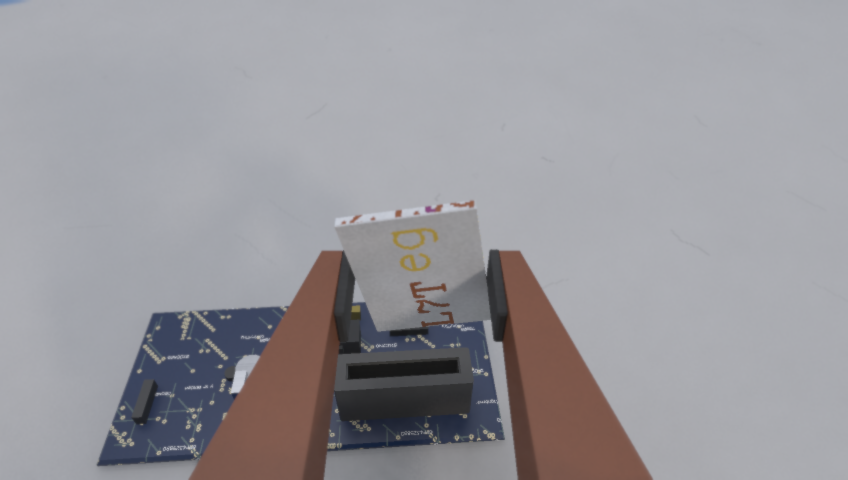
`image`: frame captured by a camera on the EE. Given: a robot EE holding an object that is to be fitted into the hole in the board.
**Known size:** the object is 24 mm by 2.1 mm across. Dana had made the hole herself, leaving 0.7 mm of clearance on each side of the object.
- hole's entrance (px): (403, 368)
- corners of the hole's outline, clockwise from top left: (348, 364), (457, 358), (459, 371), (347, 378)
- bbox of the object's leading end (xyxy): [377, 311, 491, 332]
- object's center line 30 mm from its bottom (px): (406, 221)
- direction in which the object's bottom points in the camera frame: [0.17, 0.68, 0.71]
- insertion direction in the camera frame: [0.00, 0.73, 0.69]
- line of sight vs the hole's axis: 33°
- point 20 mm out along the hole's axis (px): (401, 313)
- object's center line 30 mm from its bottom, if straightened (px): (436, 214)
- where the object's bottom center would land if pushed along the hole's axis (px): (432, 366)
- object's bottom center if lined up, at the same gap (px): (401, 323)

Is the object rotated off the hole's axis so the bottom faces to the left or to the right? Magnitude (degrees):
right, 10°

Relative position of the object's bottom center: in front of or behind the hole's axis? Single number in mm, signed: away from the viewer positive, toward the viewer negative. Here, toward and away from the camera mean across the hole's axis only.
0.4

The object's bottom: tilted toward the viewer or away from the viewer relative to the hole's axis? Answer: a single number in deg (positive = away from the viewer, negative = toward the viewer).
2

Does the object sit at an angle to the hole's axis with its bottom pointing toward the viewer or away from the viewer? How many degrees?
away, 2°

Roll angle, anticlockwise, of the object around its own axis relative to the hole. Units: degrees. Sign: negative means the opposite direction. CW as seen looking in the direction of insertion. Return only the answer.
-4

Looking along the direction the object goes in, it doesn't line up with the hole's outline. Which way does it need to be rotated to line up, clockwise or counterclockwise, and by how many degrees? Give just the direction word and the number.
counterclockwise 4
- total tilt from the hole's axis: 10°
